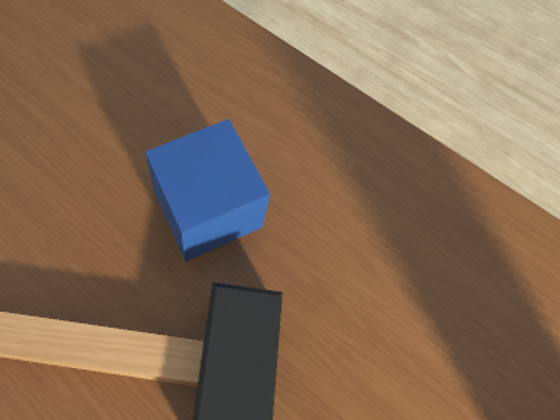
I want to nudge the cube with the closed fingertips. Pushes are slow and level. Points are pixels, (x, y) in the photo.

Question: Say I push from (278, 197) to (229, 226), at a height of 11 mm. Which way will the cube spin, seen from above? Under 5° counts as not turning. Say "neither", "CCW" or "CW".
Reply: CW
